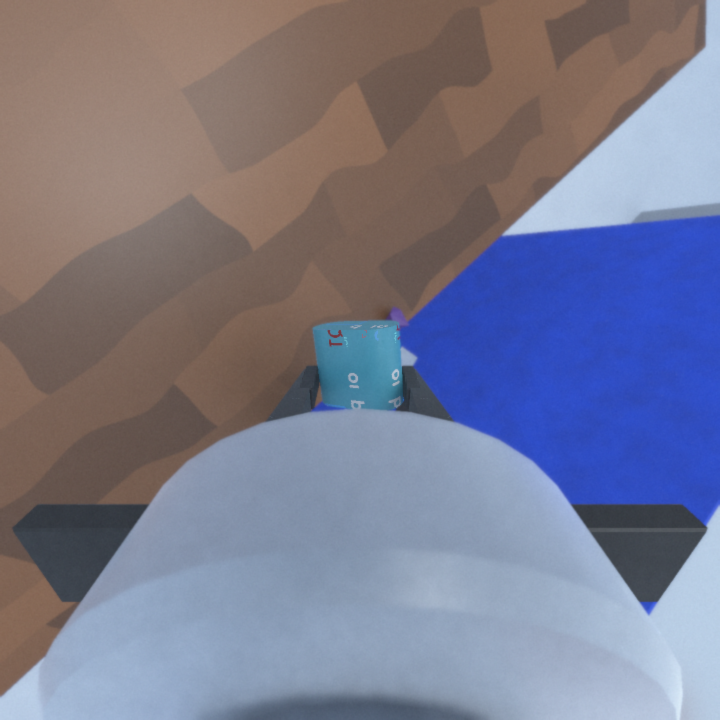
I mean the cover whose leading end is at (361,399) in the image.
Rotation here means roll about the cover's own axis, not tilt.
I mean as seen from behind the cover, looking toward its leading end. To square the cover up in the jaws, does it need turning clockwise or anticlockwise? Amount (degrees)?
28° anticlockwise
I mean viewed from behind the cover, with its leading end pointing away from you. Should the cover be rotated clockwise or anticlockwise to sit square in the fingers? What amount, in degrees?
28° anticlockwise
